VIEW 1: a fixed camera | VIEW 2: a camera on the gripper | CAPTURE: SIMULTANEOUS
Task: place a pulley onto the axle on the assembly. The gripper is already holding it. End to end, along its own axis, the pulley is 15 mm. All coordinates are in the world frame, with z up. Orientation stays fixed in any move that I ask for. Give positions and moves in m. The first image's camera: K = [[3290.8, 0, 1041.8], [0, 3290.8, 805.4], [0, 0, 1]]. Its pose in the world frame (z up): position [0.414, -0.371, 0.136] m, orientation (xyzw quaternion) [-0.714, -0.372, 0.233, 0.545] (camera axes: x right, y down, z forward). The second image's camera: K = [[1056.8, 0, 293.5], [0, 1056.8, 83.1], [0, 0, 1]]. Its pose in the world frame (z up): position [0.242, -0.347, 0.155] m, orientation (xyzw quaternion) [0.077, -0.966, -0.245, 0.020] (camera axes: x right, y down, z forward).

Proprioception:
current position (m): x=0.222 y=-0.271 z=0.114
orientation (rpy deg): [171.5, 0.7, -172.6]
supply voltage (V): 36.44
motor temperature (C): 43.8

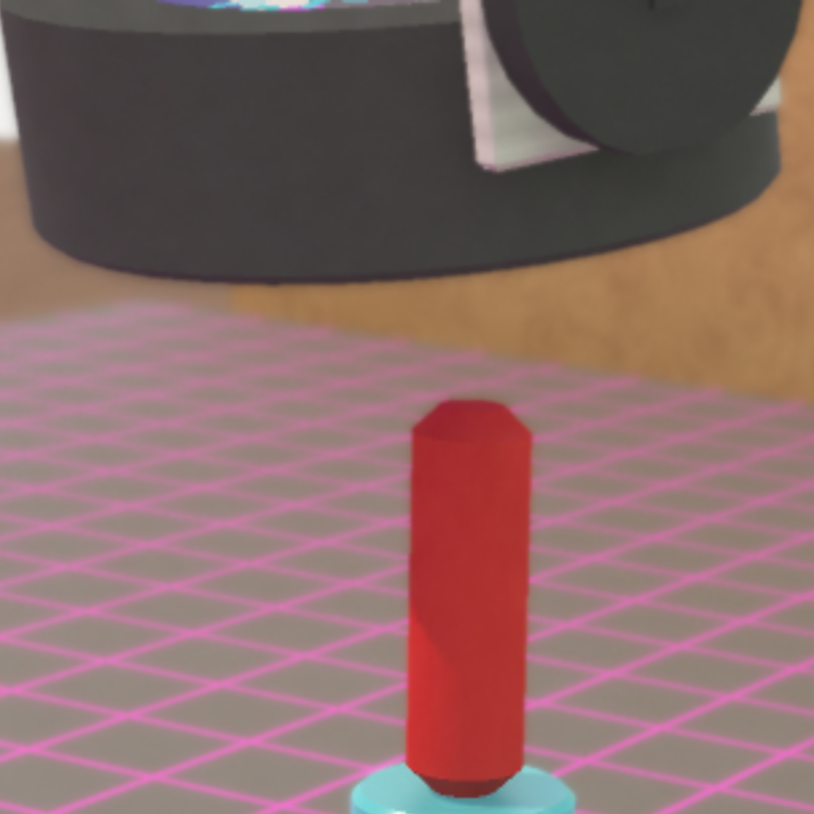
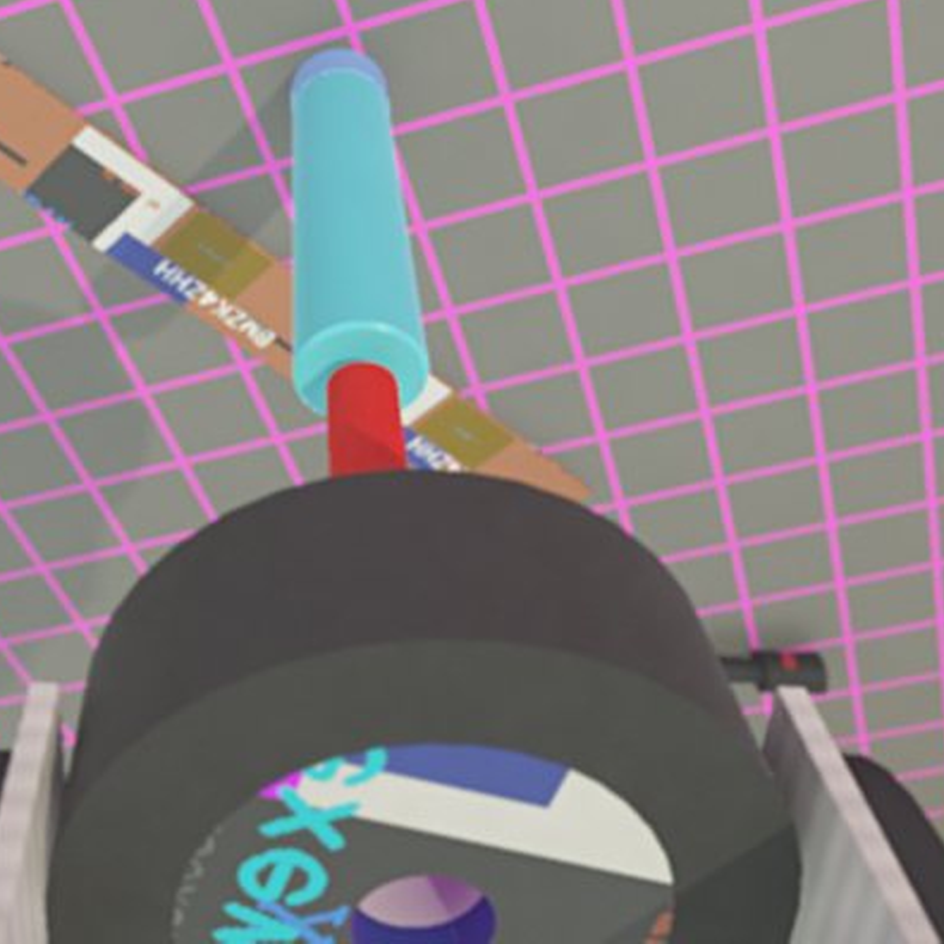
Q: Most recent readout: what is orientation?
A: [171.5, 0.7, -172.6]
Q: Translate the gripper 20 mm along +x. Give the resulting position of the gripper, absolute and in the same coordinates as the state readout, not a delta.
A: x=0.242 y=-0.271 z=0.114
